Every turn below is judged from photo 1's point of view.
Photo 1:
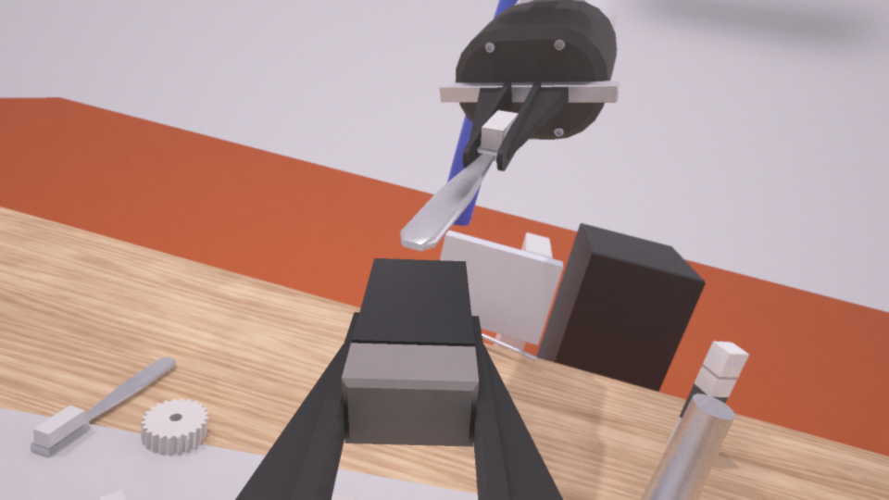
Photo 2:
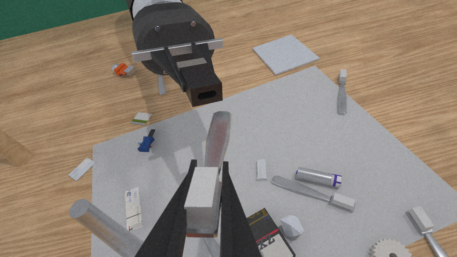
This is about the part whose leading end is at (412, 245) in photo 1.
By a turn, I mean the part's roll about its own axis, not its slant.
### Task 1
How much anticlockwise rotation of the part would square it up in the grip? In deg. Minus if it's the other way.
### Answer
+6.8
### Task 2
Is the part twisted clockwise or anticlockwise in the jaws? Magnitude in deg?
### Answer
Clockwise, 6.8 deg
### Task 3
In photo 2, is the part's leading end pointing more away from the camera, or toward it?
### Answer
Away
